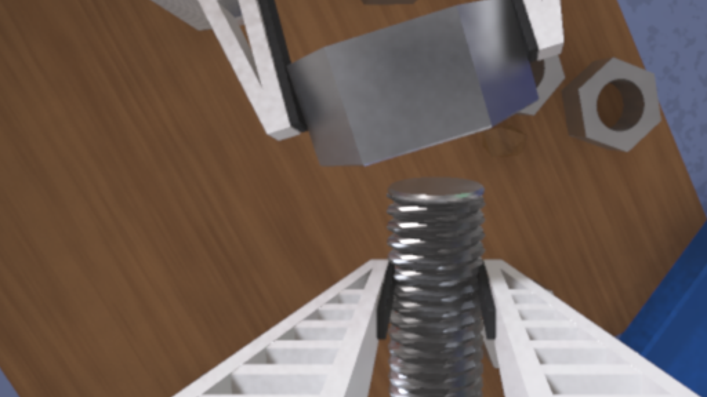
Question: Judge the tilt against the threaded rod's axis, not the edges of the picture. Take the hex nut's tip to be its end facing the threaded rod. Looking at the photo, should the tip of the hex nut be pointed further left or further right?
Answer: It should be pointed further left.
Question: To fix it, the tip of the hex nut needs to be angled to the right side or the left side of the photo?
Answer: It needs to be angled to the left side.
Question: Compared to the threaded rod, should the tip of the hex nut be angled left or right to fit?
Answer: Left.
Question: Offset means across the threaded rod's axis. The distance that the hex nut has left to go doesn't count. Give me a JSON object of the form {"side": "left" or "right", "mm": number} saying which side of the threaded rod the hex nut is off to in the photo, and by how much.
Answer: {"side": "left", "mm": 1.2}
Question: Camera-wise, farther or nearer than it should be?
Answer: Nearer
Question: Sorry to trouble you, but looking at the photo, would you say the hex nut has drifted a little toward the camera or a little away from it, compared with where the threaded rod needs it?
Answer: toward
